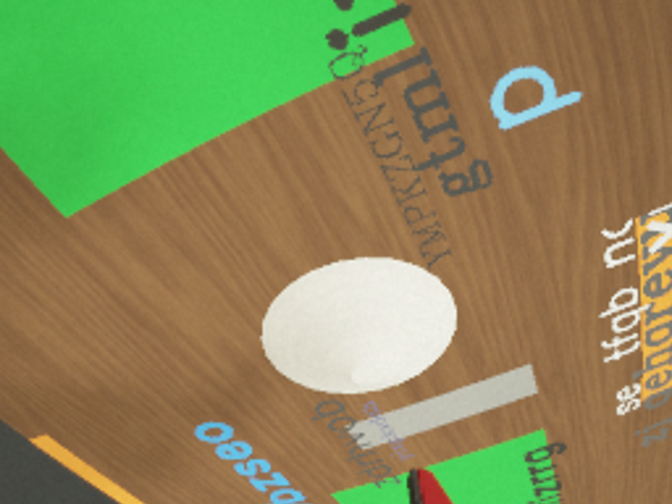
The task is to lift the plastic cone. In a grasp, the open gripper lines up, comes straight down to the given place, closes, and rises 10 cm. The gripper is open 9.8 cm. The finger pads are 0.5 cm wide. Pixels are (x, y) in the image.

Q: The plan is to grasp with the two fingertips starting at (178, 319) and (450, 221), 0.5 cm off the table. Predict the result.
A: The fingers miss it, and close on air.
